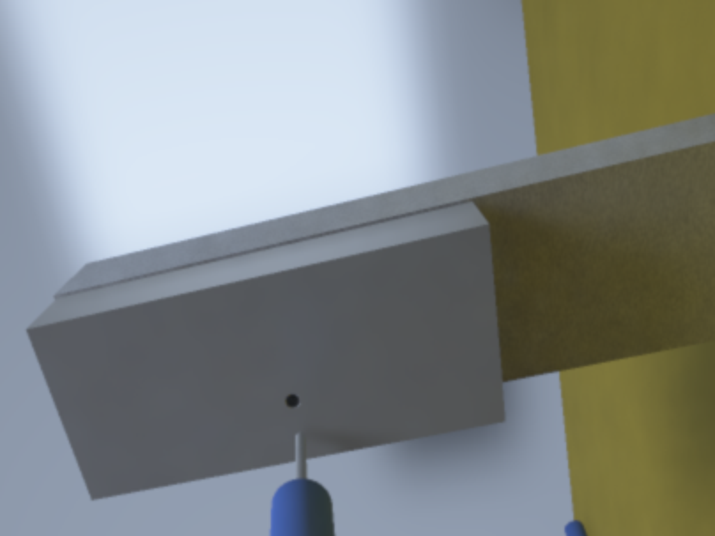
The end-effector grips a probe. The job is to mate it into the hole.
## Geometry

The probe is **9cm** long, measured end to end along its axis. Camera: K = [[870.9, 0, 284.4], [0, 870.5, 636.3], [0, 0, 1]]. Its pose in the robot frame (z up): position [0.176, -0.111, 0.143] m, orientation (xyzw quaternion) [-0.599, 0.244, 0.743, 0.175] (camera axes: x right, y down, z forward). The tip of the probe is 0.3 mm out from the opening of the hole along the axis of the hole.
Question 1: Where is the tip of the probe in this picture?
x=300, y=431

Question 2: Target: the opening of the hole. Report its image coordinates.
x=292, y=401

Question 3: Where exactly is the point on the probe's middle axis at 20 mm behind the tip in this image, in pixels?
x=301, y=471

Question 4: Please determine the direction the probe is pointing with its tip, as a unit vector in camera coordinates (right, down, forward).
[0.01, -0.57, 0.82]

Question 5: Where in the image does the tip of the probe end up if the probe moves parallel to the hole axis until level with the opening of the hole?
x=300, y=431

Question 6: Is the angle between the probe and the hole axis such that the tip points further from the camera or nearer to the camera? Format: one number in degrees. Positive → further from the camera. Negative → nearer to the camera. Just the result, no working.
0

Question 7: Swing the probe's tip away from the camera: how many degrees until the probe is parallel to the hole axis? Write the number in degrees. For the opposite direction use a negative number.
0

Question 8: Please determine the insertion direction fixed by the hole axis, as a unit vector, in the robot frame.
[-0.35, 0.94, 0.00]

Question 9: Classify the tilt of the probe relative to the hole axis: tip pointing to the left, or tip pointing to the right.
left

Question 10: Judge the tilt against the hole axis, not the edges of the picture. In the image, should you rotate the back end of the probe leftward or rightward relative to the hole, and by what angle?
Leftward, 2°

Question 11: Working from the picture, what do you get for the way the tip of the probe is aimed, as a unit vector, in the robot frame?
[-0.34, 0.94, 0.04]

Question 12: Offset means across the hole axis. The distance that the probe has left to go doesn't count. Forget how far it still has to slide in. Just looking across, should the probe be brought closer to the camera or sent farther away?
closer

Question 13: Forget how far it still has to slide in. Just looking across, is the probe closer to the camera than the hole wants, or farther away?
farther away

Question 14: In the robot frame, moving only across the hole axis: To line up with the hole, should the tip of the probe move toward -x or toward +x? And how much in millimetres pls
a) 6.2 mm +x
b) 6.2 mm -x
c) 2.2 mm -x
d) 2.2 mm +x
a

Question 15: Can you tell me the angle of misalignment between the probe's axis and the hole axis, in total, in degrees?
2
